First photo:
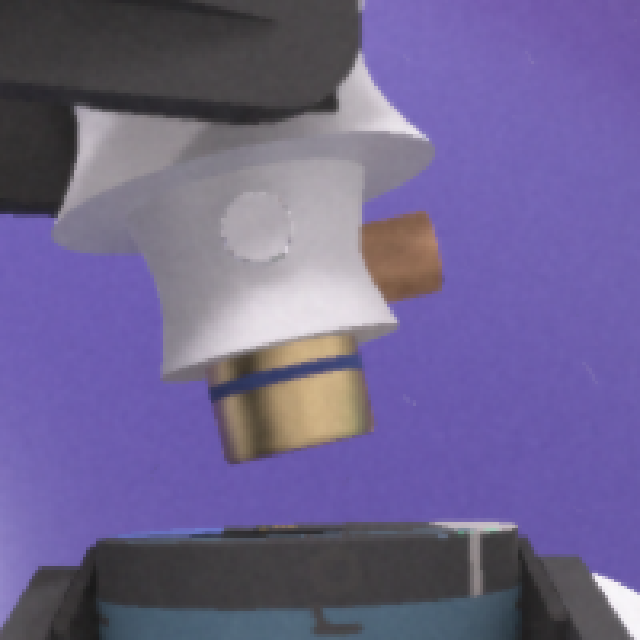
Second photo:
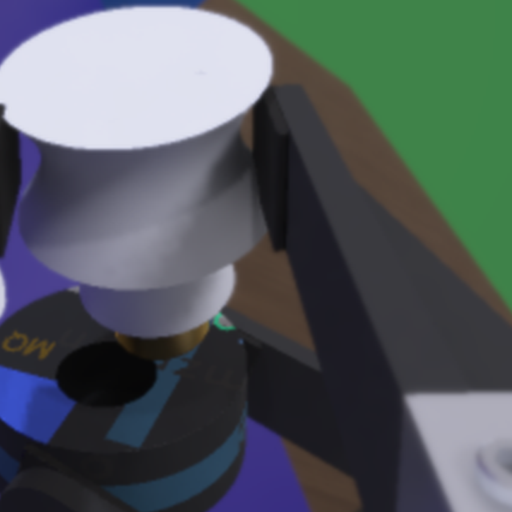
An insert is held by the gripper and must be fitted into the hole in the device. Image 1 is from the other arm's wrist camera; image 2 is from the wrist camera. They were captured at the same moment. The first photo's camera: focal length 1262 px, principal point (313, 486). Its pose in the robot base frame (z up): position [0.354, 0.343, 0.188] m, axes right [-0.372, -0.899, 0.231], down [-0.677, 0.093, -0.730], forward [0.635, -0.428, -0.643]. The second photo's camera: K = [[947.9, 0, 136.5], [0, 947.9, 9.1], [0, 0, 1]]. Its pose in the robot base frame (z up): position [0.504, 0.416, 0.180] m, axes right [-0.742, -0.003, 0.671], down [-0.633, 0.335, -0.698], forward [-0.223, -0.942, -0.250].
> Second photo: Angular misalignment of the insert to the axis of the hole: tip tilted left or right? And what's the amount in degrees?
5° right
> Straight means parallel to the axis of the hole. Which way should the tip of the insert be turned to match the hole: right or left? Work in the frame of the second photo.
Left
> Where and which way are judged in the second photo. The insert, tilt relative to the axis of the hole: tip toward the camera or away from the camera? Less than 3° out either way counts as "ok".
Away
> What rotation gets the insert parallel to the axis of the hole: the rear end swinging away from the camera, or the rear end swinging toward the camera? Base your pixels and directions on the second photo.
Away
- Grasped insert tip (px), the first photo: (301, 448)
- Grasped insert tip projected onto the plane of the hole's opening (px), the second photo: (162, 370)
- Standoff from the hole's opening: 8.6 mm
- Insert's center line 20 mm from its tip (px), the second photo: (150, 225)
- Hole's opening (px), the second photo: (106, 372)
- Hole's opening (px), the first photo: (265, 533)
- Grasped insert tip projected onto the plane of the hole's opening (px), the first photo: (304, 535)
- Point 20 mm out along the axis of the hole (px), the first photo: (259, 342)
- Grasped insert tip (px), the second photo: (161, 324)
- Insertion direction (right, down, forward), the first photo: [0.03, 1.00, 0.01]
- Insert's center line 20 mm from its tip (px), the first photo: (256, 250)
